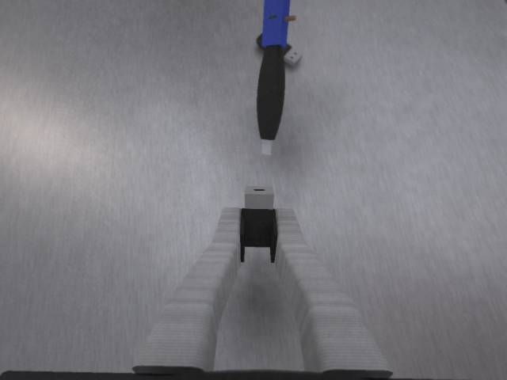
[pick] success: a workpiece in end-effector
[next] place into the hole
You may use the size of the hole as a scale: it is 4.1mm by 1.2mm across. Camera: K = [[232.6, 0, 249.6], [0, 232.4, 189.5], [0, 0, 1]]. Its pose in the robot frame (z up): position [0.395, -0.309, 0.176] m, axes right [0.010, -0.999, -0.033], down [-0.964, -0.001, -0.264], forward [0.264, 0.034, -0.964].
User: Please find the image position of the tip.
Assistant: [266, 154]

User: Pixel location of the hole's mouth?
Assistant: [259, 189]

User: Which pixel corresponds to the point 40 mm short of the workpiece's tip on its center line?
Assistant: [276, 16]

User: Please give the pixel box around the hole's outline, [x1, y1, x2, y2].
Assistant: [253, 189, 264, 190]

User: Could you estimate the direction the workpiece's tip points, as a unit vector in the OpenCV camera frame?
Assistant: [-0.05, 0.94, 0.33]

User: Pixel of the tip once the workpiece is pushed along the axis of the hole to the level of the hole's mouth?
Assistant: [264, 192]

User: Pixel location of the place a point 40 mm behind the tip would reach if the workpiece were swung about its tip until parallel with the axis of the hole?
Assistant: [272, 13]

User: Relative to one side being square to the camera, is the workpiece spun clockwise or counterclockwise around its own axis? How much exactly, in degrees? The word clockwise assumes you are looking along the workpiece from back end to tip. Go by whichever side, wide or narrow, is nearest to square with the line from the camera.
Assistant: Can't tell exactly from this view: somewhere between 52 degrees clockwise and 8 degrees clockwise. A closer look or another angle would help.

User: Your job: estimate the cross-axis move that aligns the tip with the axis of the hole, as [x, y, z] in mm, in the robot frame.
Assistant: [1.6, 2.1, -1.9]

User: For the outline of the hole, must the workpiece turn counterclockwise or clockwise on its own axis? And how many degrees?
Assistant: Hard to tell from this view: probably between 4 degrees counterclockwise and 49 degrees counterclockwise. A closer look or another angle would help.

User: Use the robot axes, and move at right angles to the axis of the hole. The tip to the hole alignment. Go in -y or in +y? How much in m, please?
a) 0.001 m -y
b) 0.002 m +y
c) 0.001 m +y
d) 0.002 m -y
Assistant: b

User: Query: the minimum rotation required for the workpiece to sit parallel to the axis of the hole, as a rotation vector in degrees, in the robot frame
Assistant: [-1, -4, 1]

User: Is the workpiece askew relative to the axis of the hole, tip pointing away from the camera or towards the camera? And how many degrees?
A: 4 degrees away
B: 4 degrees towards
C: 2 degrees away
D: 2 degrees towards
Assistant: B

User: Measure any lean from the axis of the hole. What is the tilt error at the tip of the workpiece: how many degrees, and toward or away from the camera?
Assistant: 4° toward the camera

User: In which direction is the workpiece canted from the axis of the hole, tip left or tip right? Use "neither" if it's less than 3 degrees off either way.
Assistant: neither
